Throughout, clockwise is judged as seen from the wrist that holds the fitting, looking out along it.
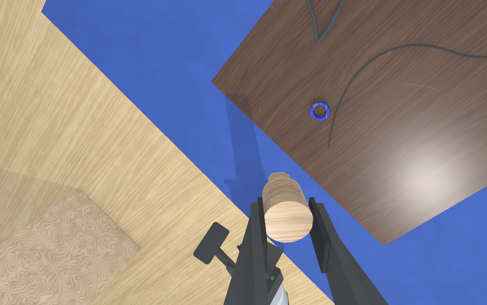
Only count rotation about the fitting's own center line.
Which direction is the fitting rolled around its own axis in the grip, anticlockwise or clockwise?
Anticlockwise

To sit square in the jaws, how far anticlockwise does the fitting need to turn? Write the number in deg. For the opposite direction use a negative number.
-6
